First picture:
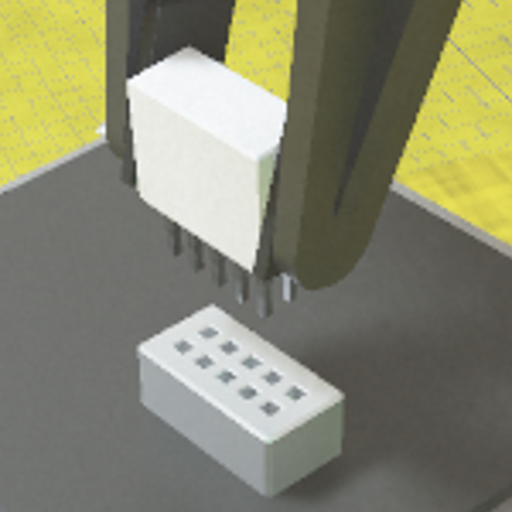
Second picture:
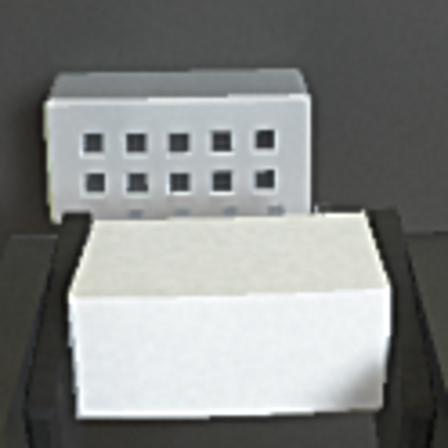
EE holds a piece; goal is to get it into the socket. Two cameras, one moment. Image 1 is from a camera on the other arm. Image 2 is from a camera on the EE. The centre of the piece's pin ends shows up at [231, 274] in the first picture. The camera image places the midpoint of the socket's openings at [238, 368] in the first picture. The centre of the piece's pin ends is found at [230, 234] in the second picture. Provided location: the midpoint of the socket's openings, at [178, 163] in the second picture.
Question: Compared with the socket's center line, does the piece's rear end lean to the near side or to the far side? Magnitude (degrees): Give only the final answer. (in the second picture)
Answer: near side, 4 deg
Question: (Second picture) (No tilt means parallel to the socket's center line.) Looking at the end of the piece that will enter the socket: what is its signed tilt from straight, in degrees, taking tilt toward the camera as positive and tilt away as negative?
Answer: -4°
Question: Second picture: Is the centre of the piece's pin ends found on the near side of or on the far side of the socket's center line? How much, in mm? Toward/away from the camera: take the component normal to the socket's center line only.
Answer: far side, 2.7 mm
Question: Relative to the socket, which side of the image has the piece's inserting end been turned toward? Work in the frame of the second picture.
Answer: Right
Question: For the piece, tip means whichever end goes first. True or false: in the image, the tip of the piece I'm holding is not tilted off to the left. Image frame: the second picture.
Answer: True
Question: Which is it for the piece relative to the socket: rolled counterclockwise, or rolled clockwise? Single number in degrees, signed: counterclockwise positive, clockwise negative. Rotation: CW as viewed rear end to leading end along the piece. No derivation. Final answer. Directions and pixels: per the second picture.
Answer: +1
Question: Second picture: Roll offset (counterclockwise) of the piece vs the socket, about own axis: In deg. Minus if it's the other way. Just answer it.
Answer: +1
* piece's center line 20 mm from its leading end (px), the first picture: [222, 110]
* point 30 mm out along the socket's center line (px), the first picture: [233, 115]
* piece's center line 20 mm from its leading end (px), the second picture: [230, 350]
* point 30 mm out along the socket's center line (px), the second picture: [176, 343]
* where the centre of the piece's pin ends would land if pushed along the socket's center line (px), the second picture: [226, 192]
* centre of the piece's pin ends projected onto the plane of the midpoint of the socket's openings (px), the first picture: [233, 341]
